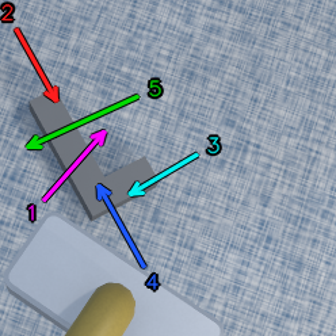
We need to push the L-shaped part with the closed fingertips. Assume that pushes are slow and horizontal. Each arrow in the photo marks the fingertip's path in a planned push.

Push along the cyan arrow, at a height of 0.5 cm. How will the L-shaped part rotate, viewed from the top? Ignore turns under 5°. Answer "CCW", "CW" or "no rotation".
CW
